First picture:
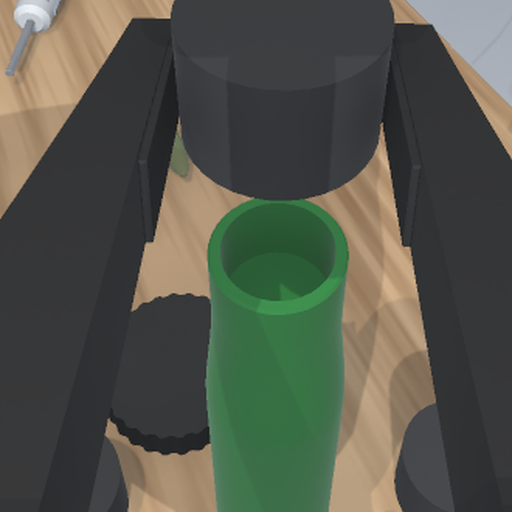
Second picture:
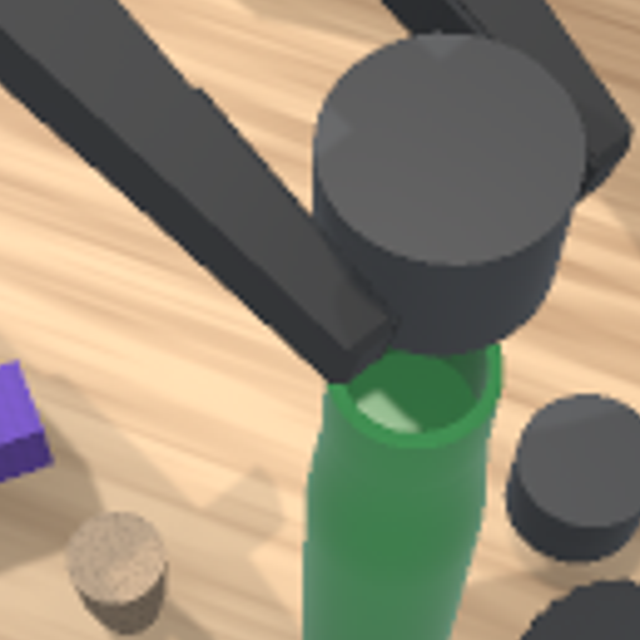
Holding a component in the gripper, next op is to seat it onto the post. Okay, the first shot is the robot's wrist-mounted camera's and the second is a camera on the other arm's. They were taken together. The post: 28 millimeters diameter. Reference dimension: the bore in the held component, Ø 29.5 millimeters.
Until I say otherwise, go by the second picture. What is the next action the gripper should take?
It's lined up and straight, so slide it straight on.

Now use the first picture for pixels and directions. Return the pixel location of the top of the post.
(278, 249)

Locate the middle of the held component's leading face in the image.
(280, 123)

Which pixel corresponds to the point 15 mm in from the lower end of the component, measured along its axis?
(282, 56)

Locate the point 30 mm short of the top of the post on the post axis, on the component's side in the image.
(280, 146)

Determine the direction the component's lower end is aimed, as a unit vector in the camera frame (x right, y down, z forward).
[-0.02, 0.76, 0.65]

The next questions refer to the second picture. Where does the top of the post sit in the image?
(415, 365)

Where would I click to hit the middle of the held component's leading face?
(434, 247)

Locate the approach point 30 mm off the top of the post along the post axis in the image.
(429, 266)

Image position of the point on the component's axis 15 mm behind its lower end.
(443, 185)

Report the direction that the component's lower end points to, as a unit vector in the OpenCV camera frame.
[-0.01, 0.33, 0.94]

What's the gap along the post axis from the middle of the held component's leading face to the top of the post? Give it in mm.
35.5 mm

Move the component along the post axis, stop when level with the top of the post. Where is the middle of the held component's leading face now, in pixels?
(416, 367)

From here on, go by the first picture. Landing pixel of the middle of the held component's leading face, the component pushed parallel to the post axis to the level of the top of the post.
(278, 248)

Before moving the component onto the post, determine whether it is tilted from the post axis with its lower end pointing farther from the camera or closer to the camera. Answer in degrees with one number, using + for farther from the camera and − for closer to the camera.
0
